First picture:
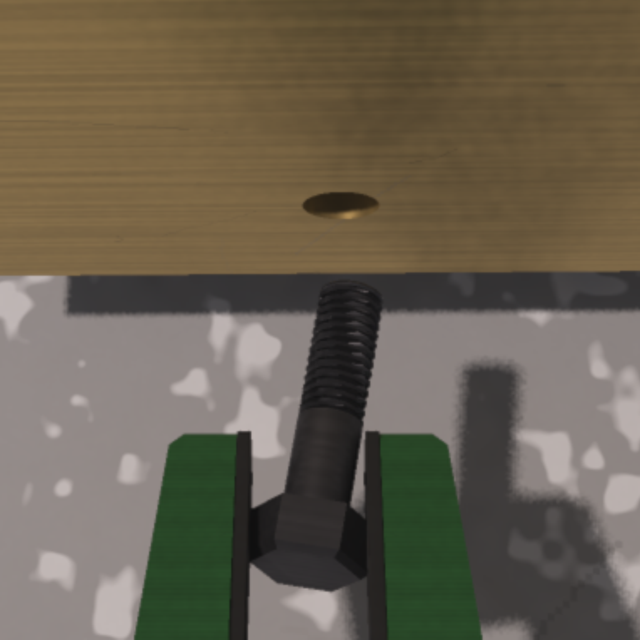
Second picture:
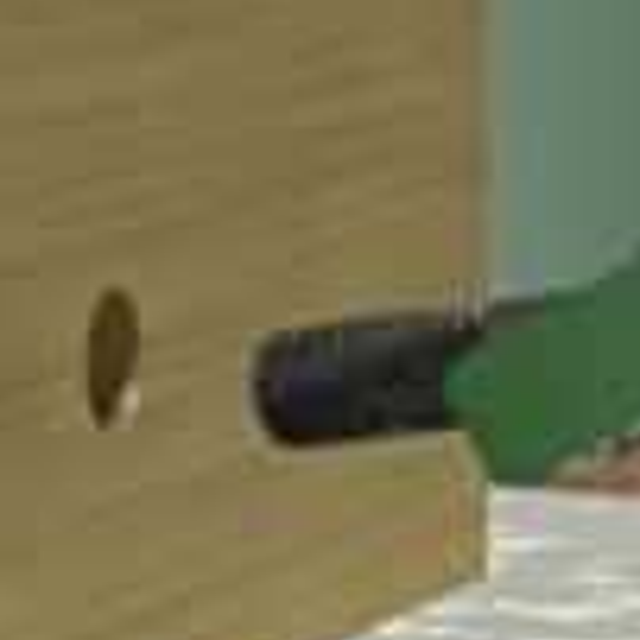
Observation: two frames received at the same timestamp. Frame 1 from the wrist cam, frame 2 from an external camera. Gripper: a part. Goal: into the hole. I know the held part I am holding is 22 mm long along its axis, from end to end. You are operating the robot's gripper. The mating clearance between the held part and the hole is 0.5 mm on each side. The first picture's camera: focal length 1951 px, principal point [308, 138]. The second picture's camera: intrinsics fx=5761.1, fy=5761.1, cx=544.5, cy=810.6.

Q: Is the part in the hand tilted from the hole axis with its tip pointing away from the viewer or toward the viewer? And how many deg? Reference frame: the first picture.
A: 10° away
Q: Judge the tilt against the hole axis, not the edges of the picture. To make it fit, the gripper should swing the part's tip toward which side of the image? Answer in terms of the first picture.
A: Left
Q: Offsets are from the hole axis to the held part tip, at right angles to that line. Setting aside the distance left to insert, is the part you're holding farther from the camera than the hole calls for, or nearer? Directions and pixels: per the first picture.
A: Farther
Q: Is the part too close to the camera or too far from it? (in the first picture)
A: Too far
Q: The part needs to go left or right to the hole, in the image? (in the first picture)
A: Left
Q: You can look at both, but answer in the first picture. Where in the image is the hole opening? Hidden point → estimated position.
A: [340, 205]
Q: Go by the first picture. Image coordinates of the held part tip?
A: [352, 294]
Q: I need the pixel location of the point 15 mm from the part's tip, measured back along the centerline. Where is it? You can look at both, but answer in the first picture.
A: [320, 476]
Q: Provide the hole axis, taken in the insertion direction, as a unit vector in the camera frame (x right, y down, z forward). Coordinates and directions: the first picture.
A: [0.00, -0.92, 0.39]
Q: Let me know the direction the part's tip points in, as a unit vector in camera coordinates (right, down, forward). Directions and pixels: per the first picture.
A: [0.16, -0.83, 0.54]
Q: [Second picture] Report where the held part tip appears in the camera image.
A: [280, 391]
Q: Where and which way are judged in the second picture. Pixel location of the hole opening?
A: [113, 360]
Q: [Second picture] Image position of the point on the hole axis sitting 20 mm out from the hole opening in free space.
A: [587, 382]
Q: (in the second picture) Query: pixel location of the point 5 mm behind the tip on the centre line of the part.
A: [388, 376]
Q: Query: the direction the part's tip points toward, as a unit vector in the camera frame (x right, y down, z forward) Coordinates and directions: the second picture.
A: [-0.87, 0.08, 0.49]
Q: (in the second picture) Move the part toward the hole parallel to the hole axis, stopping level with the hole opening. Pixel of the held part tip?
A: [121, 383]
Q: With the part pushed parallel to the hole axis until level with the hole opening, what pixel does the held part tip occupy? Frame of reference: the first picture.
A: [351, 210]
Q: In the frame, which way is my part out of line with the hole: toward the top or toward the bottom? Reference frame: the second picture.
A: bottom
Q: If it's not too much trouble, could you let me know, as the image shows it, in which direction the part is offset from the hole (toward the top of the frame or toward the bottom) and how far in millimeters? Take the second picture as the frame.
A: Toward the bottom of the frame, 0.9 mm
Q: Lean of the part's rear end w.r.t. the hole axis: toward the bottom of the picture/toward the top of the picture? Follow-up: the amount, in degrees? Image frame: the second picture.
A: 9° up
